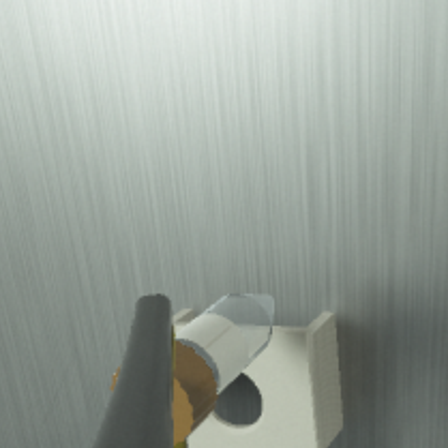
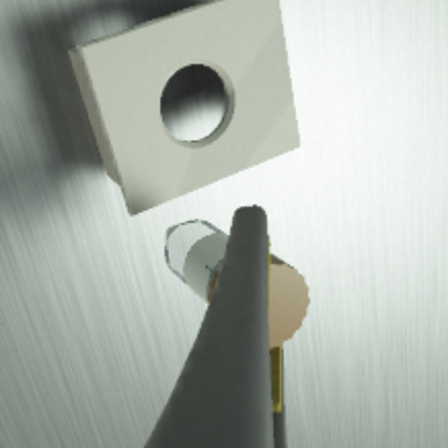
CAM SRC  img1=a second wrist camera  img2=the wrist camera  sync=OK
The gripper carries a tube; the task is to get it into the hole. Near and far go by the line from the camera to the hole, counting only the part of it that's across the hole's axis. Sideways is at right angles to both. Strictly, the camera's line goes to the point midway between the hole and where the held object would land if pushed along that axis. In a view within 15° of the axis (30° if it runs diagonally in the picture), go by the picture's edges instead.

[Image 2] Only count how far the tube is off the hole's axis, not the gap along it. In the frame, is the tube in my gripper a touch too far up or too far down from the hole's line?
down
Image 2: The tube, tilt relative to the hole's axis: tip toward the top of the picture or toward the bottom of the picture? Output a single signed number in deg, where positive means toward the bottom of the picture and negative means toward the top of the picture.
2.0
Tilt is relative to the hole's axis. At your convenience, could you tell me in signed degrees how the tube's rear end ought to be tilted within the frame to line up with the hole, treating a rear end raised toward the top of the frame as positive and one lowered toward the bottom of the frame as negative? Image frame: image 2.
-2.0°
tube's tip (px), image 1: (267, 302)
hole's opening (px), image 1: (229, 400)
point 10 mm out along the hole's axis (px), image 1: (209, 418)
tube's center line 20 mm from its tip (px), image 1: (223, 340)
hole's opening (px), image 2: (197, 104)
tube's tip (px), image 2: (172, 232)
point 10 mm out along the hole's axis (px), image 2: (216, 113)
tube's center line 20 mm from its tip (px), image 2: (207, 260)
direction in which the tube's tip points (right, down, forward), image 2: [-0.42, -0.40, 0.82]
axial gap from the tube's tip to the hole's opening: 1.1 mm
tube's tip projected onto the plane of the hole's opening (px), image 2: (170, 231)
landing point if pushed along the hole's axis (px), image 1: (269, 300)
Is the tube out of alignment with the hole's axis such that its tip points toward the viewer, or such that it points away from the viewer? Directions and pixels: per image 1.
toward
